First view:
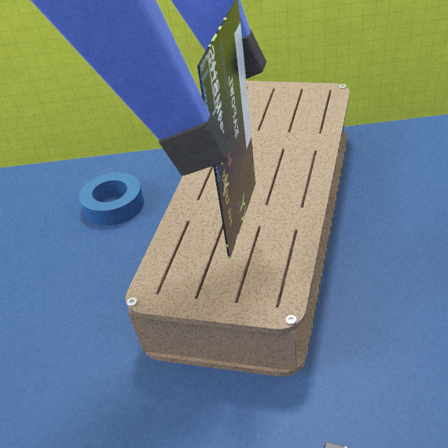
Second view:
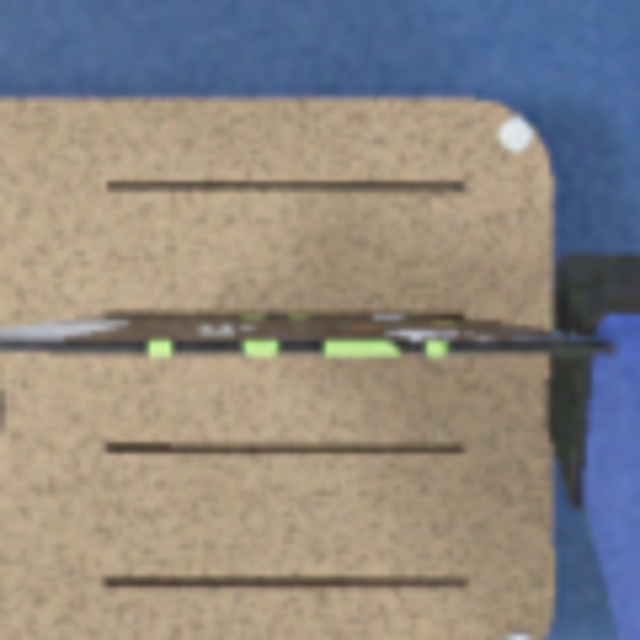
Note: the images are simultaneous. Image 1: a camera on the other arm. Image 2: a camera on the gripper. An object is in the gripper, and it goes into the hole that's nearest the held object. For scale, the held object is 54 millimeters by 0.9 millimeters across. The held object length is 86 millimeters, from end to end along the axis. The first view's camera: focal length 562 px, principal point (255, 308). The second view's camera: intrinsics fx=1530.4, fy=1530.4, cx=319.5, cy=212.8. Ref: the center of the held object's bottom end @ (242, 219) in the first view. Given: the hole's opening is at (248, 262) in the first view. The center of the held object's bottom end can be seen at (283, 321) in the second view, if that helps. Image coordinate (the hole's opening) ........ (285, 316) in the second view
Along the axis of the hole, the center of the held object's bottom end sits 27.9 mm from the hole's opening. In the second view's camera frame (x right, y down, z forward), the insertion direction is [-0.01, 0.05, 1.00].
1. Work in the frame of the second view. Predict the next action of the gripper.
It's lined up and straight, so push it straight in.
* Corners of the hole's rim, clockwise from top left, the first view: (257, 227), (260, 227), (237, 300), (235, 300)
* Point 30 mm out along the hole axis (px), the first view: (242, 215)
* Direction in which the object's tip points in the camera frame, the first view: [0.08, 0.65, 0.75]
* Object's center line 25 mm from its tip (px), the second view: (279, 326)
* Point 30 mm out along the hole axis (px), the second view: (283, 320)
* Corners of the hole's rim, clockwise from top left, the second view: (112, 311), (459, 312), (459, 321), (112, 320)
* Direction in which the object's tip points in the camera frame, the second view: [-0.01, 0.05, 1.00]
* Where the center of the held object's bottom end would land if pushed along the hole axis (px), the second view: (285, 317)
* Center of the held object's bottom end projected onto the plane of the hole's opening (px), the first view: (248, 262)
